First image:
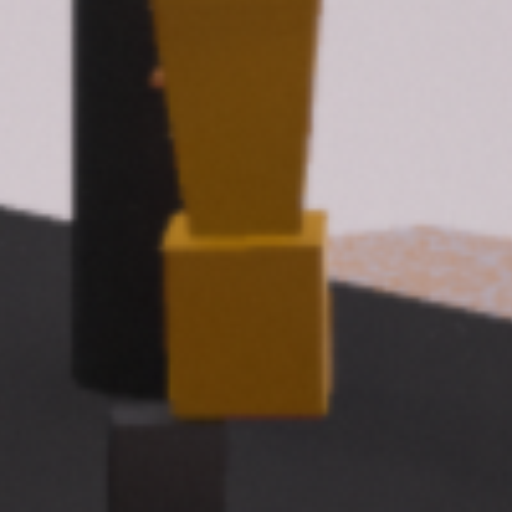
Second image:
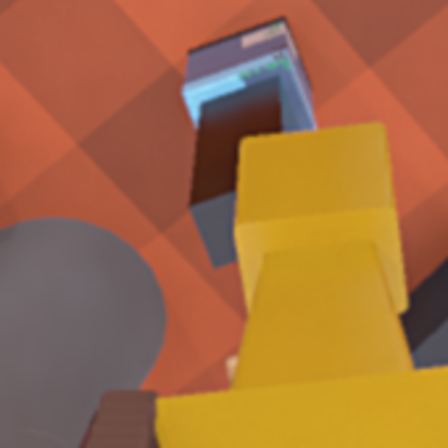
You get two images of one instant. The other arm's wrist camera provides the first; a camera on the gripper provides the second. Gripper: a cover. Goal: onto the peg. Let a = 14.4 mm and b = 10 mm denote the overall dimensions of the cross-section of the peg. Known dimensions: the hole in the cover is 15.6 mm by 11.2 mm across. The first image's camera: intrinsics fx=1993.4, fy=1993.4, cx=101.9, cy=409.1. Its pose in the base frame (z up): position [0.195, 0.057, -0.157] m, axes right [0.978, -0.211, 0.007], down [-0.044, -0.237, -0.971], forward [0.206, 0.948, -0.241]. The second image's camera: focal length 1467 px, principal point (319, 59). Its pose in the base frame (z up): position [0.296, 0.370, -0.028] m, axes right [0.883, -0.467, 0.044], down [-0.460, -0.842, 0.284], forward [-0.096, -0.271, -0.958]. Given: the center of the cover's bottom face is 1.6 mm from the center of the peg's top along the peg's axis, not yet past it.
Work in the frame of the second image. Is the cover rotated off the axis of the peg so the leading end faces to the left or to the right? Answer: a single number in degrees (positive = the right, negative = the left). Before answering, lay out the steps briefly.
Leading end at (319, 178)
50 mm back along its center line: (325, 408)
If it were straight, that would be at (340, 350)
The difference has a component of 17.2 px to the left
At about 9.41 px/mm, that's 17.2 / 9.41 = 1.8 mm
Its rear end leans asin(1.8 / 50) = 2° that way, so its leading end points to the right
=> 2

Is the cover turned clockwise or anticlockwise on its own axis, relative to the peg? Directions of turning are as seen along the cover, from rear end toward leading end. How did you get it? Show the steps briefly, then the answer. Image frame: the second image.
Across its leading end, its midline runs from (247, 187) to (391, 170)
Matched to the peg, that would run from (251, 199) to (388, 157)
So it's rolled about 12° clockwise
=> clockwise

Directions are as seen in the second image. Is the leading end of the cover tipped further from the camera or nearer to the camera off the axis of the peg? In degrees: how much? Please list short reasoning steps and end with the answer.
Leading end at (319, 178)
50 mm back along its center line: (325, 408)
If it were straight, that would be at (340, 350)
The difference has a component of 60.0 px further from the camera
At about 8.43 px/mm, that's 60.0 / 8.43 = 7.1 mm
Its rear end leans asin(7.1 / 50) = 8° that way, so its leading end points nearer to the camera
=> nearer, 8 degrees

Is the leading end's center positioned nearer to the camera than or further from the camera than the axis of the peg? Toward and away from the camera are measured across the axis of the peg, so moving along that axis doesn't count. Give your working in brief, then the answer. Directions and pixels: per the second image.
The second image: leading end at (319, 178), peg at (249, 222)
The first image: leading end at (252, 395), peg at (167, 414)
Let g be the gap along the axis, d the offset away from the second image's camera, and s the offset to the right in the second image
s ≈ 10.0 mm
In the second image it looks -5.9 mm out along the axis: 0.39 g + 0.92 d - 0.06 s = -5.9
In the first image it looks 2.7 mm out along the axis: 0.97 g - 0.24 d - 0.05 s = 2.7
Solving: g = 1.7 mm, d = -6.5 mm
=> nearer
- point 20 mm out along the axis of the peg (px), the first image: (169, 261)
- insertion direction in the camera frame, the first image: [-0.01, 0.97, 0.24]
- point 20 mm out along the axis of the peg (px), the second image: (249, 283)
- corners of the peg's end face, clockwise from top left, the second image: (188, 207), (285, 173), (309, 236), (213, 269)
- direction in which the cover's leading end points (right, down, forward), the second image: [-0.01, -0.42, 0.91]
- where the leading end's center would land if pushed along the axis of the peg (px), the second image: (318, 174)
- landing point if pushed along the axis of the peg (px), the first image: (251, 407)

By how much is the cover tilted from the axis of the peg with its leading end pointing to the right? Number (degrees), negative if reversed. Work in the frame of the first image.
3

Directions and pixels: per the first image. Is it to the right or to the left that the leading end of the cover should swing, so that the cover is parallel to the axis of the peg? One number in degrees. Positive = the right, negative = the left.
-3
